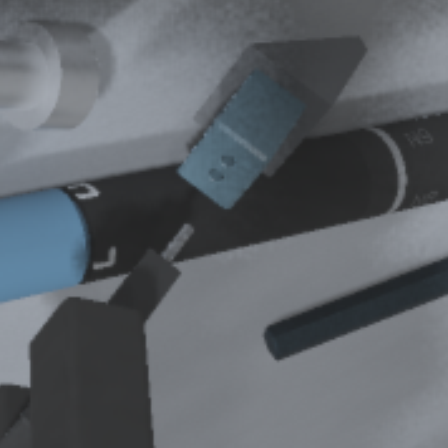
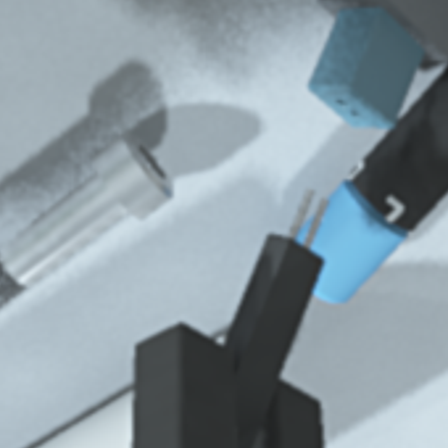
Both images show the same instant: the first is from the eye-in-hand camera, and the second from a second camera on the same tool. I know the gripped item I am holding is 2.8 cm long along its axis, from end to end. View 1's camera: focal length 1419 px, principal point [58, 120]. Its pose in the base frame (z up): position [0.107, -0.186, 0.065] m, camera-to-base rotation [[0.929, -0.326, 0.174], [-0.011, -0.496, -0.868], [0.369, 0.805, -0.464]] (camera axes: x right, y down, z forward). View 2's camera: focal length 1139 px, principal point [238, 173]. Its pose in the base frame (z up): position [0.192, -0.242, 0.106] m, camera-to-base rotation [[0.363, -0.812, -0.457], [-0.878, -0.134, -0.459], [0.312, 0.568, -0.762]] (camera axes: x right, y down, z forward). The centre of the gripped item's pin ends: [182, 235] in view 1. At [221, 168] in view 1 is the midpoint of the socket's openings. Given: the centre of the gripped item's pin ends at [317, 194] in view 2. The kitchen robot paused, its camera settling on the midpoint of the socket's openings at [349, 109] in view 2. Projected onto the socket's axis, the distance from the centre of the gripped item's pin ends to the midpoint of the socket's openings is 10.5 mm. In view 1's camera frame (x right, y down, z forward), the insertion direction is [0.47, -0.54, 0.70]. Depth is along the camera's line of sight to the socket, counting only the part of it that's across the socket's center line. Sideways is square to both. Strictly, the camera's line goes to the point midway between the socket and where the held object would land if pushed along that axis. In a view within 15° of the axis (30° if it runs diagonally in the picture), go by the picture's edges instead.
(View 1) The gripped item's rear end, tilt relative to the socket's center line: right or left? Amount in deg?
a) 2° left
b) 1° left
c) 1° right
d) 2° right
a
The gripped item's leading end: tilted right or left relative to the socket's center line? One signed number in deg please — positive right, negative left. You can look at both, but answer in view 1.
2
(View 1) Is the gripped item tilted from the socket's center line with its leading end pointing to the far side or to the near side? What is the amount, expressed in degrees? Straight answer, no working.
near side, 2°
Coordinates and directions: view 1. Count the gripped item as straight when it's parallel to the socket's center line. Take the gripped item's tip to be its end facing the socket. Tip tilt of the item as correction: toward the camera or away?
As correction, the tip should be tilted 2° away from the camera.
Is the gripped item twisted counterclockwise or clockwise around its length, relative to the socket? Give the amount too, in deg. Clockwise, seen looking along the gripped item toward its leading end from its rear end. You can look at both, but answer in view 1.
0°
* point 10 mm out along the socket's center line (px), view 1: [179, 228]
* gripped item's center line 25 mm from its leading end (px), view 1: [45, 419]
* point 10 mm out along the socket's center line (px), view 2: [315, 190]
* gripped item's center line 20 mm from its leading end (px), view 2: [247, 370]
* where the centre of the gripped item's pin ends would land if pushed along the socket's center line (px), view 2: [353, 109]
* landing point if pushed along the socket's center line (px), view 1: [226, 172]
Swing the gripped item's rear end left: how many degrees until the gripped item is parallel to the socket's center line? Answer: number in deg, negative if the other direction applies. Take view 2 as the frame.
1
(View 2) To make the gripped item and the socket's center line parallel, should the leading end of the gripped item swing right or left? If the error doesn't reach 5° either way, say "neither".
neither
